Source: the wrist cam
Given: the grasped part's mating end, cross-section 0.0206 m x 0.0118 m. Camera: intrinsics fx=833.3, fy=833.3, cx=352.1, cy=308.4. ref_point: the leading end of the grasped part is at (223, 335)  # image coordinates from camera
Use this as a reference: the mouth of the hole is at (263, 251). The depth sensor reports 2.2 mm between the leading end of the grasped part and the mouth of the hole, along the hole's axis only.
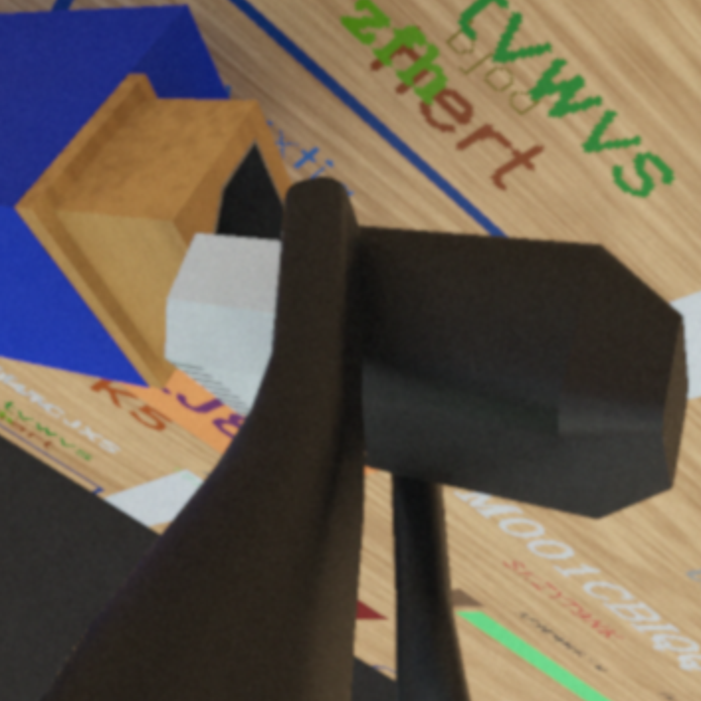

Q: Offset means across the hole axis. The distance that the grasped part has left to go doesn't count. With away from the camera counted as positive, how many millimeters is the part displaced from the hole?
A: -8.8 mm
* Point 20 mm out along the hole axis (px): (426, 269)
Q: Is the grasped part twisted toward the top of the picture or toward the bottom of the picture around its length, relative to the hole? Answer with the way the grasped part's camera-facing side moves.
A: Down
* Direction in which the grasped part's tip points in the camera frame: [-0.88, -0.12, 0.45]
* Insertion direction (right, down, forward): [-0.89, -0.12, 0.44]
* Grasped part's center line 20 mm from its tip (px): (399, 363)
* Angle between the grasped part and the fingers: 66.6°
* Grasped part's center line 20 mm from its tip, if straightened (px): (401, 364)
